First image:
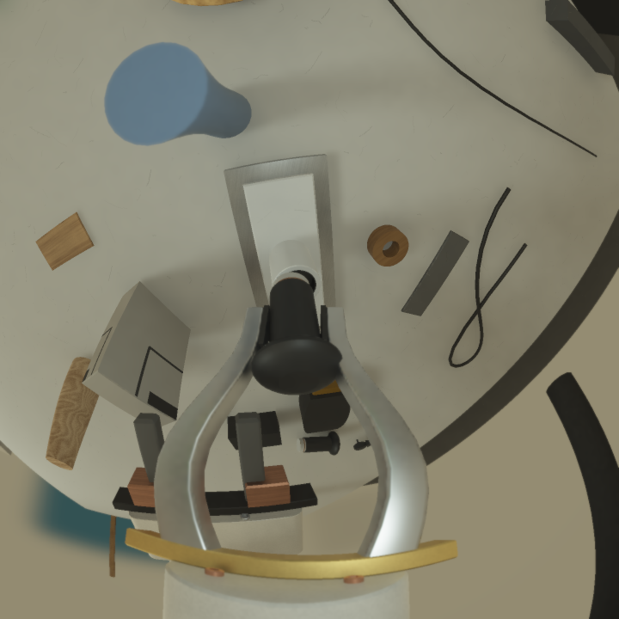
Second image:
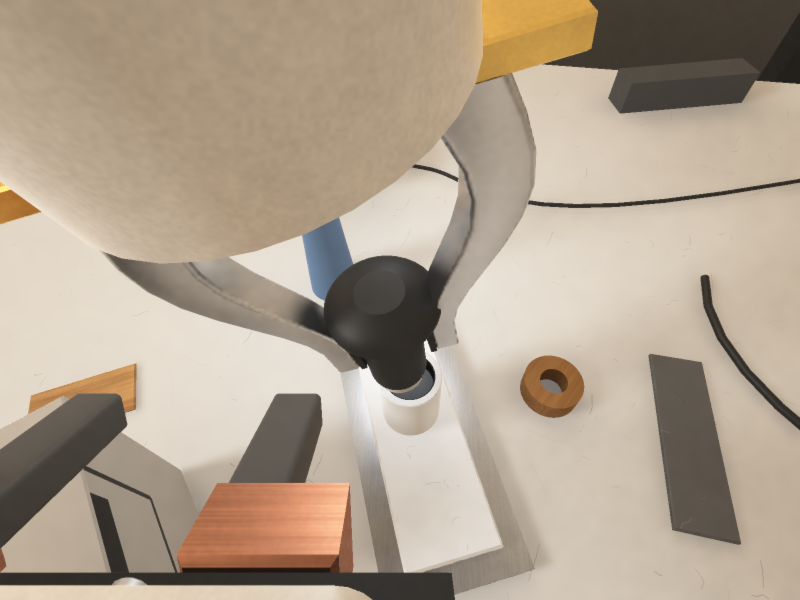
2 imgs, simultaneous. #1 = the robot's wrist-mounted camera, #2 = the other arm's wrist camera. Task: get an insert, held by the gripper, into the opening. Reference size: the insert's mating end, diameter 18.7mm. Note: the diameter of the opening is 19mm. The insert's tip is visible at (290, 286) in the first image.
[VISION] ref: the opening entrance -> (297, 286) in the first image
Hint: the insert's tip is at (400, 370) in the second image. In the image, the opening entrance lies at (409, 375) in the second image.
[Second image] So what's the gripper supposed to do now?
Tilt the insert's back end 4 degrees right and 4 degrees away from the camera, pivoting on its leading end. Move the insert 3.6 mm right and 1.5 mm towards the camera. Then guide it straight in.
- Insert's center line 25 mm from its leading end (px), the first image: (293, 321)
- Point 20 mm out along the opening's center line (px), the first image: (303, 311)
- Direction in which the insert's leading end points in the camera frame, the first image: [-0.10, -0.68, 0.73]
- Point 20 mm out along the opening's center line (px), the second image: (408, 350)
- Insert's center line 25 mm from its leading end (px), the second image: (392, 342)
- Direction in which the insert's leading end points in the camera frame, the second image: [0.11, 0.53, 0.84]
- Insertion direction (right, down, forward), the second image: [0.03, 0.60, 0.80]
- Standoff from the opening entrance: 1.9 mm
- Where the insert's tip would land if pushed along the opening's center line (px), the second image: (400, 373)
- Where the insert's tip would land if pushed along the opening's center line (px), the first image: (290, 284)
